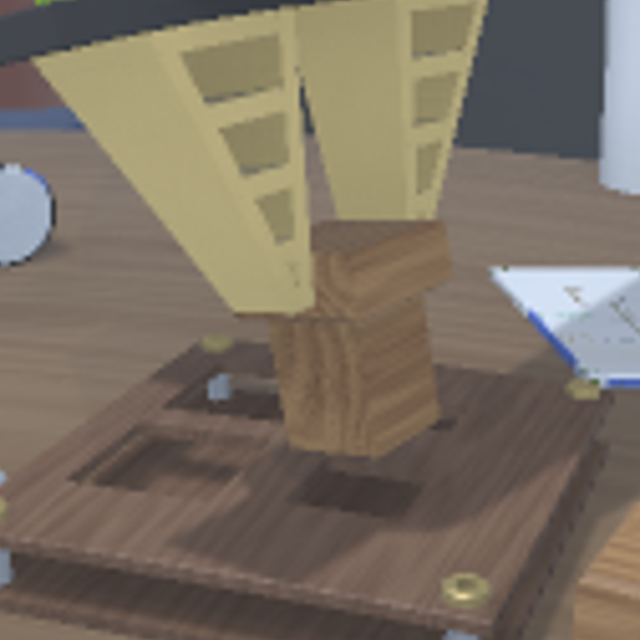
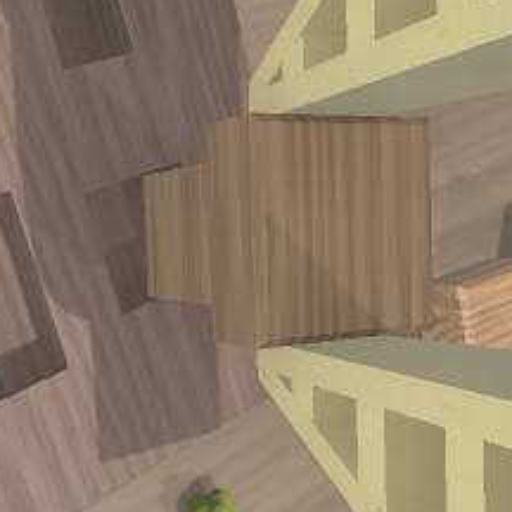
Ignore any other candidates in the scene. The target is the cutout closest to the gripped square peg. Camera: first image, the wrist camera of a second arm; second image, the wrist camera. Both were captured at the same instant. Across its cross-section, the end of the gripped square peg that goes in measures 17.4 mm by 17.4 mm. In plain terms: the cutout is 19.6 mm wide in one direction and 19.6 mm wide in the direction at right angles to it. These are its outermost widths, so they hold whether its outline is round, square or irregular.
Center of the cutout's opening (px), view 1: [361, 486]
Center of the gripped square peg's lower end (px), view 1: [365, 433]
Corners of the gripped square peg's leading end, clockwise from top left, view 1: [290, 447], [354, 411], [440, 419], [378, 457]
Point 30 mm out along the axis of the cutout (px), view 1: [363, 312]
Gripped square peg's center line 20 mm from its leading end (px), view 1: [346, 313]
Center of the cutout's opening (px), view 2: [152, 235]
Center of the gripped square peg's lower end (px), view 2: [197, 234]
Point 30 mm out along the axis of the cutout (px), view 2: [294, 218]
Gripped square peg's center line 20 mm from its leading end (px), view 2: [281, 230]
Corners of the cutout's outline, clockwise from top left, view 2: [84, 193], [180, 160], [213, 272], [122, 315]
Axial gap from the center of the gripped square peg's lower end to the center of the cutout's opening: 10.0 mm
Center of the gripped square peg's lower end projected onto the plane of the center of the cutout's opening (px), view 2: [157, 239]
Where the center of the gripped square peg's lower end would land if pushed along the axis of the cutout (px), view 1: [364, 489]
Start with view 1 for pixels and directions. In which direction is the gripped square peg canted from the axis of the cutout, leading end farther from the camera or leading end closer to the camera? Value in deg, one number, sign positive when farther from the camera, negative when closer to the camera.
-3
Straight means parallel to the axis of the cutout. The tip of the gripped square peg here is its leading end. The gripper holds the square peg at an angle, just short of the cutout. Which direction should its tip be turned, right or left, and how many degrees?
Left, 9 degrees
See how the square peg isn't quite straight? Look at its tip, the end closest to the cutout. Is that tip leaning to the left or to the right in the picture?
Right
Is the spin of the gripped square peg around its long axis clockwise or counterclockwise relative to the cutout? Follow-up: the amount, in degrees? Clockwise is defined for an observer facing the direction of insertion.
16 degrees clockwise
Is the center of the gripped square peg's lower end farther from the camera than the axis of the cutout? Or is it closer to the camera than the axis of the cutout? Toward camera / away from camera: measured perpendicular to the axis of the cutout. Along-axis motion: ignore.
Closer
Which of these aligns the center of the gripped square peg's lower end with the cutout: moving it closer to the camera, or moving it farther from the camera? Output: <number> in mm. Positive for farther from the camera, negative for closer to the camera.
1.1
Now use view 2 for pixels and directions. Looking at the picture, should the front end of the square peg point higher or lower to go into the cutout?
lower
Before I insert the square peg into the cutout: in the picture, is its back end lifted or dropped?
Dropped
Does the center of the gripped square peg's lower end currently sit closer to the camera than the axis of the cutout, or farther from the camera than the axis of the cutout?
Farther
